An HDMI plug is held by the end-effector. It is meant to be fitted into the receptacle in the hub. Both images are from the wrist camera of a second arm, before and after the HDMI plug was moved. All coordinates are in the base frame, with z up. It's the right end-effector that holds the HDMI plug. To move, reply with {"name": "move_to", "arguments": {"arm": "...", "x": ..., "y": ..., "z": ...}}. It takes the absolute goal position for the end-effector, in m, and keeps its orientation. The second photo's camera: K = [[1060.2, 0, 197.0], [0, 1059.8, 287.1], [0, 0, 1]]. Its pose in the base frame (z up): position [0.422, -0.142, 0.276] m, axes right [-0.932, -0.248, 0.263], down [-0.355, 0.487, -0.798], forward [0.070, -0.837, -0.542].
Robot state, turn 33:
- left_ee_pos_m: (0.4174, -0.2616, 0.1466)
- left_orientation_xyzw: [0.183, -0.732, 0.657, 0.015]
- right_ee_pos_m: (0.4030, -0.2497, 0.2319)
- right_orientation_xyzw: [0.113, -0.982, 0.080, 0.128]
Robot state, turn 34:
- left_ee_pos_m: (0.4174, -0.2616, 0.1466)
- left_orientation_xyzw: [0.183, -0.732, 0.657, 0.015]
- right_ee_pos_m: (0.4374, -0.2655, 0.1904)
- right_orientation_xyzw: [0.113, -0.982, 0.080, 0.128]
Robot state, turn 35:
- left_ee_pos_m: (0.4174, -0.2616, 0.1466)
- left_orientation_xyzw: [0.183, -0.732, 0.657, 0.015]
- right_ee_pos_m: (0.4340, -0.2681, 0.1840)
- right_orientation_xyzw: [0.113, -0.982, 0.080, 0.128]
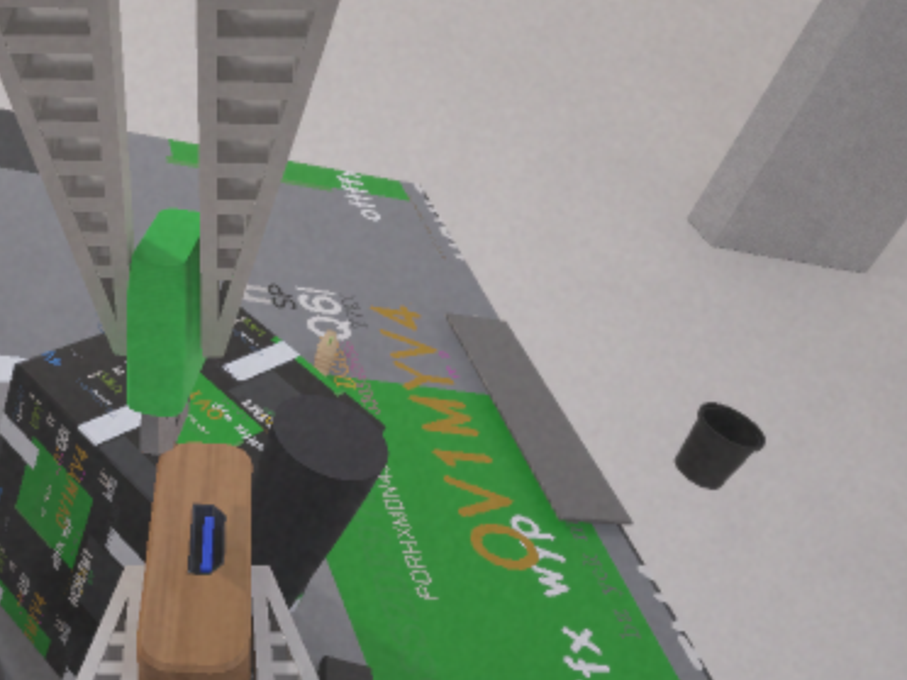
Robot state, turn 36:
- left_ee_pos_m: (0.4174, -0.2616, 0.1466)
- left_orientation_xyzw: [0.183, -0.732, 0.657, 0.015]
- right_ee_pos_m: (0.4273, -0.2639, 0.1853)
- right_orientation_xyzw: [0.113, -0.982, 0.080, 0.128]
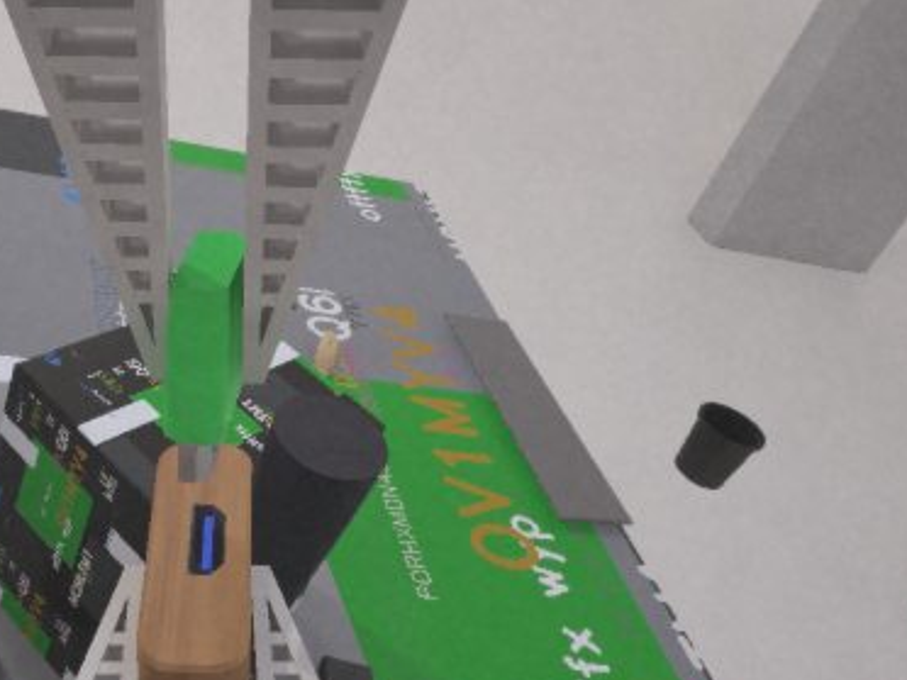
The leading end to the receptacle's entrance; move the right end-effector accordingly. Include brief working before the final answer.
Now at (0.4273, -0.2639, 0.1853)
Move by (-0.0050, 0.0043, -0.0113)
x: 0.4273 - 0.0050 = 0.4223
y: -0.2639 + 0.0043 = -0.2596
z: 0.1853 - 0.0113 = 0.1740
Final answer: {"name": "move_to", "arguments": {"arm": "right", "x": 0.4223, "y": -0.2596, "z": 0.1740}}
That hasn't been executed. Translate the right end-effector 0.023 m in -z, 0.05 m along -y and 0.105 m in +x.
{"name": "move_to", "arguments": {"arm": "right", "x": 0.5323, "y": -0.3139, "z": 0.1623}}
